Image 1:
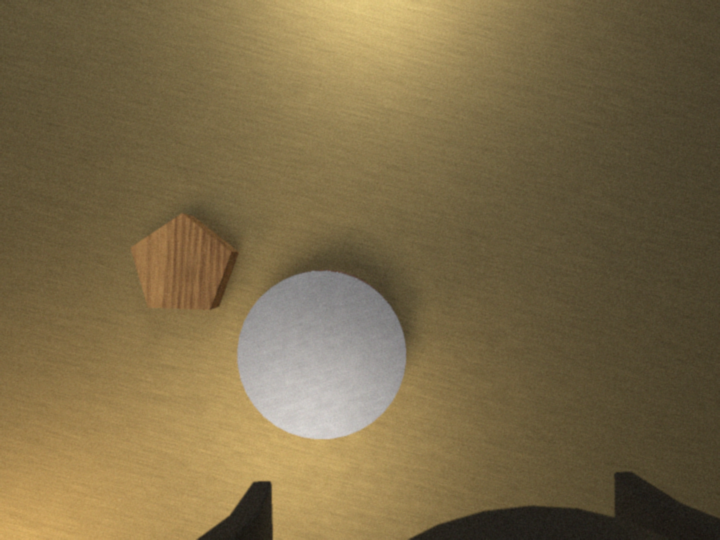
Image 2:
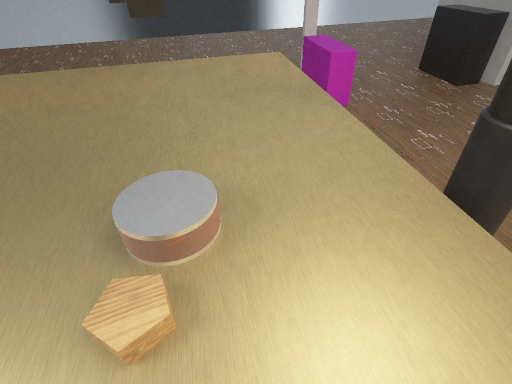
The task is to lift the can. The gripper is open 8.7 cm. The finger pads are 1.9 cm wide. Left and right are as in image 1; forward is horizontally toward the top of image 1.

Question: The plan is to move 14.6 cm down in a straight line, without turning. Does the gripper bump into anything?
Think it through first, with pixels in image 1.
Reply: Path of the gripper's tip: (444, 514) to (397, 380)
Height above the table: 16.7 cm to 2.1 cm
After 13.2 cm, a finger hits the can at (303, 407).
Answer: Yes
